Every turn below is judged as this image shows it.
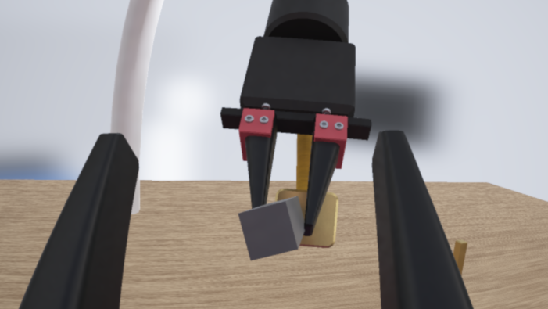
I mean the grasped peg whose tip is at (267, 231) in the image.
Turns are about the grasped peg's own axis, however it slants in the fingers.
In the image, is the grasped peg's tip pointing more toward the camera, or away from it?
toward
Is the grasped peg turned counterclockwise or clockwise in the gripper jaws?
counterclockwise
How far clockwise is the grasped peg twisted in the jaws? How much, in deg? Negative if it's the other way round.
-19
